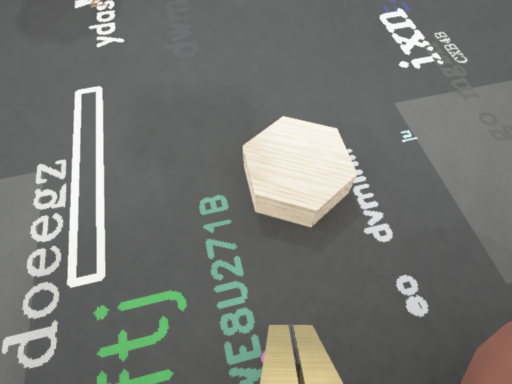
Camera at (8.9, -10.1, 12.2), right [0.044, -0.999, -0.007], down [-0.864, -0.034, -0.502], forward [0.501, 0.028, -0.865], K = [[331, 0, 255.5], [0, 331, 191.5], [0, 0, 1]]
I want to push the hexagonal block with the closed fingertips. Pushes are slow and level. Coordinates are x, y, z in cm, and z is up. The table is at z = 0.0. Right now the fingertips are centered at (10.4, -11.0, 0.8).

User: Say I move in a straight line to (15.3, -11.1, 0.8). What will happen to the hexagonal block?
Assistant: It slides along with almost no turn.

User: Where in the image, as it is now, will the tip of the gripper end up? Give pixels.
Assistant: (290, 198)
